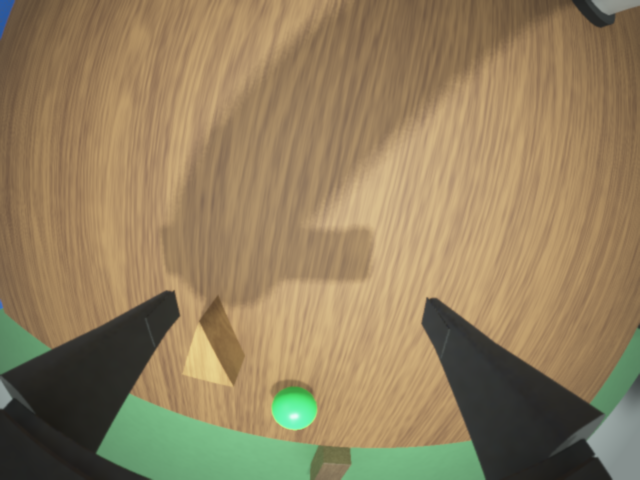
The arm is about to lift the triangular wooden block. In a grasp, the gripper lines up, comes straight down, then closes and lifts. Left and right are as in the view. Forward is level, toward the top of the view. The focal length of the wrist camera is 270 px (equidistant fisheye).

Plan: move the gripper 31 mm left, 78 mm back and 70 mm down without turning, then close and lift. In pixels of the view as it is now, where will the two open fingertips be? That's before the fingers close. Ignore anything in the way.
(206, 343) and (336, 351)

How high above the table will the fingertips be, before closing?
15 mm

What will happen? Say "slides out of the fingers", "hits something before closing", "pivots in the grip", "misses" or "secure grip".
hits something before closing

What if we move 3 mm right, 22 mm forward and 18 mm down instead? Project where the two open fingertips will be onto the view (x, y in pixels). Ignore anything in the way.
(192, 242) and (422, 246)

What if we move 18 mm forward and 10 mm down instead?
(181, 255) and (421, 260)

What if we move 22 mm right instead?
(223, 306) and (468, 306)

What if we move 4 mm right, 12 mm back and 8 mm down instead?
(198, 318) and (422, 323)

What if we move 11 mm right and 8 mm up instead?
(190, 315) and (454, 319)

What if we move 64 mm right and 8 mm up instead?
(326, 322) and (544, 306)

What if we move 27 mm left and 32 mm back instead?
(150, 351) and (355, 371)

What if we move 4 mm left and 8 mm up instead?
(161, 310) and (420, 321)
